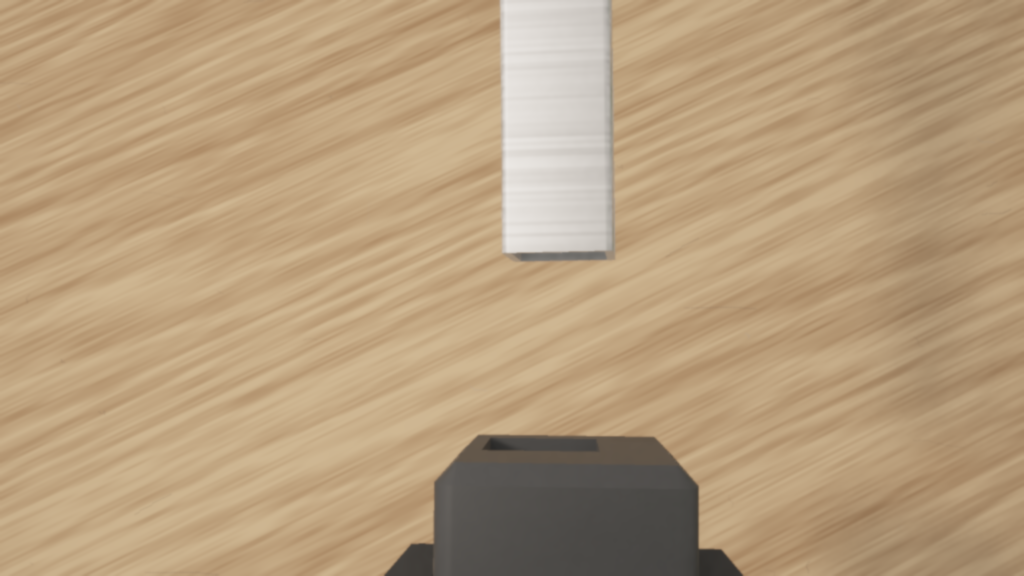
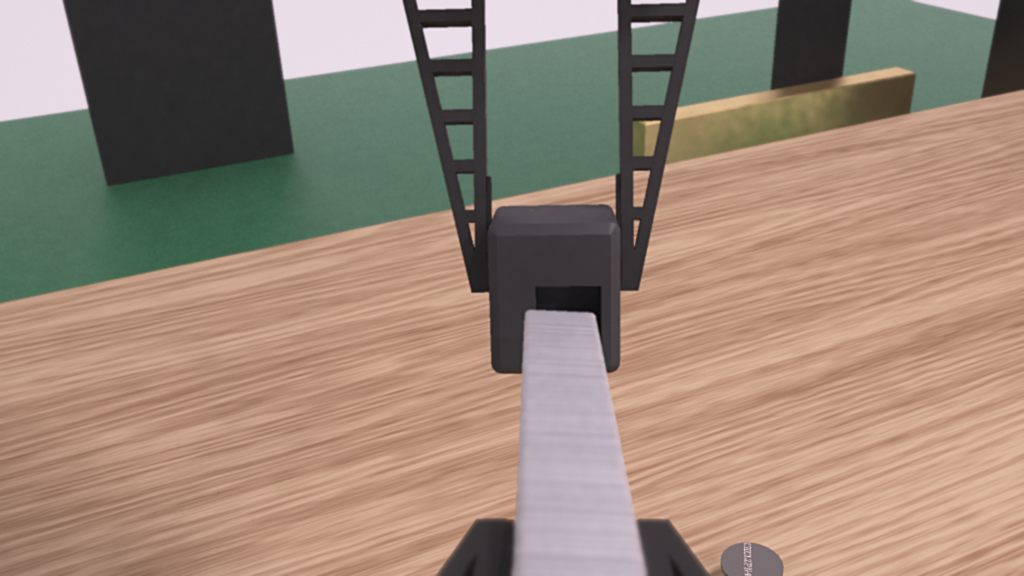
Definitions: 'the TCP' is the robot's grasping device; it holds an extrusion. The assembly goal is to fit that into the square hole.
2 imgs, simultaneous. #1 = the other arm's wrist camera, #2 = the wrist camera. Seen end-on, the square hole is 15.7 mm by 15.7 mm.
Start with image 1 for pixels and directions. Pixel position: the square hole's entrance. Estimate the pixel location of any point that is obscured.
[541, 444]
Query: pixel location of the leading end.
[561, 256]
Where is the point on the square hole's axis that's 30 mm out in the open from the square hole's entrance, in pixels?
[543, 231]
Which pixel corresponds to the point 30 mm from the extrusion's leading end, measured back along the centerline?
[558, 45]
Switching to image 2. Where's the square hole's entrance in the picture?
[568, 317]
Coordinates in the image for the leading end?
[558, 345]
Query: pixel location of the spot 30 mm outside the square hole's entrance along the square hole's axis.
[570, 356]
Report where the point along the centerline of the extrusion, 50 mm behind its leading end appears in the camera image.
[564, 437]
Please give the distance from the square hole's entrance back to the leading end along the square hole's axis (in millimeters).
26.4 mm
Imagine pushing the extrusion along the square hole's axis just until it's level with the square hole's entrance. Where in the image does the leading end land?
[558, 312]
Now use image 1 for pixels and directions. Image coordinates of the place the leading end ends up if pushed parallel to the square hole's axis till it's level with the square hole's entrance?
[559, 445]
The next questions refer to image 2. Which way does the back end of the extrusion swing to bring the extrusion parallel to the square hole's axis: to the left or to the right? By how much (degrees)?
left, 1 degree
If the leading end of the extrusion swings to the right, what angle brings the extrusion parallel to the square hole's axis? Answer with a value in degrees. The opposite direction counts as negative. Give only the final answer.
1
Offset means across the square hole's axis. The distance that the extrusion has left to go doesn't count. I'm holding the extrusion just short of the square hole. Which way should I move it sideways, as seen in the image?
Right.
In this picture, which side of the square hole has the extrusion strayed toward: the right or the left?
It has strayed toward the left.
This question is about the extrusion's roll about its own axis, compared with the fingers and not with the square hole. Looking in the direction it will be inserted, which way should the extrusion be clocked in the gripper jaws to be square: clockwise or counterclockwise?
Counterclockwise
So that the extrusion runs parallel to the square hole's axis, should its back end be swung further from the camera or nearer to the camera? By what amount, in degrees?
nearer, 1 degree
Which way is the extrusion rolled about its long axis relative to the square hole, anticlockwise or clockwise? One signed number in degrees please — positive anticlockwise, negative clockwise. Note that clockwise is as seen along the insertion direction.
-4
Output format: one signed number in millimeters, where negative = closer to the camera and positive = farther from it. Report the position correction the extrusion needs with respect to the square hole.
1.4
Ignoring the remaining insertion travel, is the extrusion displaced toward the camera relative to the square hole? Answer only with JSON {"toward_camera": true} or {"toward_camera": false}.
{"toward_camera": true}
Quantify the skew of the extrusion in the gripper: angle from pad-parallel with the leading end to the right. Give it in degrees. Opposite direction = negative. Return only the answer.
-2
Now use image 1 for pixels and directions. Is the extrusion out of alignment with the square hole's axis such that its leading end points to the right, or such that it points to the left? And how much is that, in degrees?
right, 1 degree
